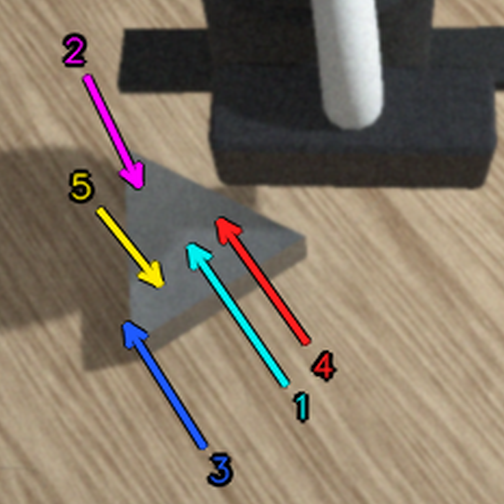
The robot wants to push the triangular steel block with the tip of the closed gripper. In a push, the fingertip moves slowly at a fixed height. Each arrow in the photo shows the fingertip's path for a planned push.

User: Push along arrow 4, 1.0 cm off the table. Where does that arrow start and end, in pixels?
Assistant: From (305, 341) to (220, 222)

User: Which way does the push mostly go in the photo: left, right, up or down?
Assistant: up

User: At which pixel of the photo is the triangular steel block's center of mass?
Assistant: (190, 249)

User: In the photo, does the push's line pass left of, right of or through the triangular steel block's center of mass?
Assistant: Right of it

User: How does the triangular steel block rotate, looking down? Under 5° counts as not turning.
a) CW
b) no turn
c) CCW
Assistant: c
